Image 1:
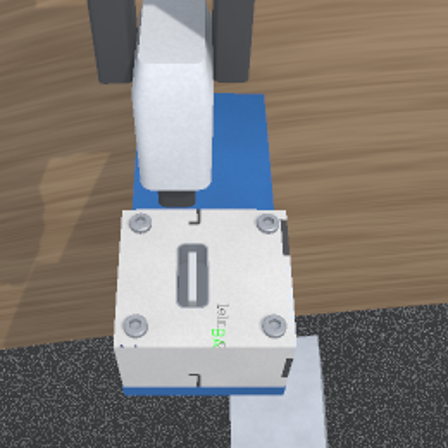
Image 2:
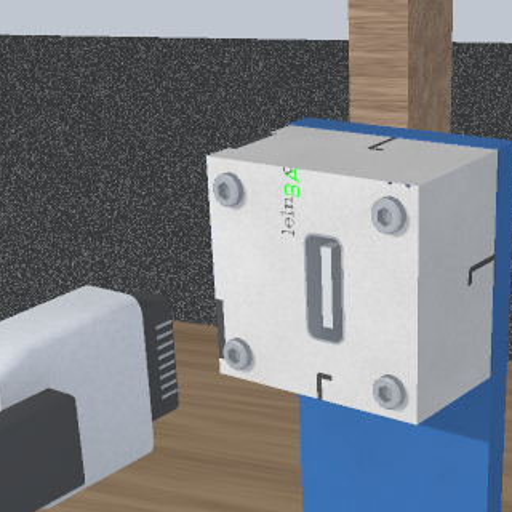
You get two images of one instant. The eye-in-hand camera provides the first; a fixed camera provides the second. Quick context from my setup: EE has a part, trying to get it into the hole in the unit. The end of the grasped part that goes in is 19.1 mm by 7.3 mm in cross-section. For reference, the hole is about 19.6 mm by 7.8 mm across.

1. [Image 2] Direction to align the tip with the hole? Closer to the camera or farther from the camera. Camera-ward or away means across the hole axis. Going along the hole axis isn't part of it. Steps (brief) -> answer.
Image 2: tip at [158, 350], hole at [324, 289]
Image 1: tip at [177, 171], hole at [192, 274]
Let g be the gap along the axis, d the offset away from image 2's camera, and s the offset downward in image 2
s ≈ -3.2 mm
In image 2 it looks 27.2 mm out along the axis: 0.65 g + 0.76 d + 0.01 s = 27.2
In image 1 it looks -2.8 mm across the axis (right is positive): 0.87 d - 0.49 s = -2.8
Solving: g = 47.8 mm, d = -5.0 mm
Final answer: farther
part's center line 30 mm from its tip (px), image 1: [174, 57]
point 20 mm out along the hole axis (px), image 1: [192, 230]
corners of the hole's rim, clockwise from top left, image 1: [178, 244], [206, 244], [207, 306], [177, 306]
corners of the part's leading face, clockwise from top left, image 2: [136, 288], [171, 296], [180, 411], [146, 401]
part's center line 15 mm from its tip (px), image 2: [92, 382]
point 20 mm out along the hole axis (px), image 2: [255, 323]
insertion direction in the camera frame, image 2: [0.66, -0.40, 0.64]
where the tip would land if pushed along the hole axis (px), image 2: [335, 264]
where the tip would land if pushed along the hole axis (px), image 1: [182, 291]
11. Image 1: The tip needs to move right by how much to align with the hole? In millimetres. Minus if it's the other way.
2.9
